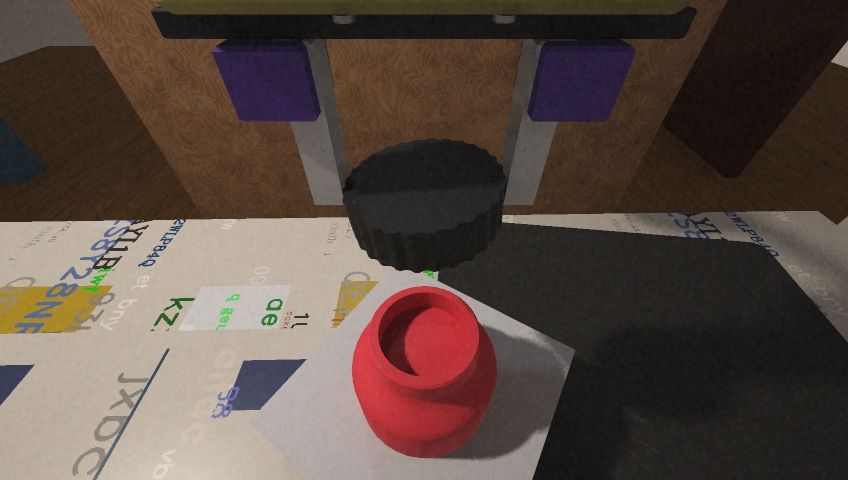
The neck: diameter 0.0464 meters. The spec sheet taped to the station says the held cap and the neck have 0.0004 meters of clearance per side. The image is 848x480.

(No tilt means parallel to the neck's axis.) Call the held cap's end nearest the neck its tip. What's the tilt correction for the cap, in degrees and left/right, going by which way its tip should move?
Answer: 6° left

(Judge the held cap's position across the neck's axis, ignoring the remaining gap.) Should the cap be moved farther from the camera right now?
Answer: No

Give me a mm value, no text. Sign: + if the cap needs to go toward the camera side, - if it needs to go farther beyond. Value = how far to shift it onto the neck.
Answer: 20.6

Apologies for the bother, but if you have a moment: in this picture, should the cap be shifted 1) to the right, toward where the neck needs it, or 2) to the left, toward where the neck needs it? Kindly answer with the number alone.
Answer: 2

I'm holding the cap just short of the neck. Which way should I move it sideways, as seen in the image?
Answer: Left.
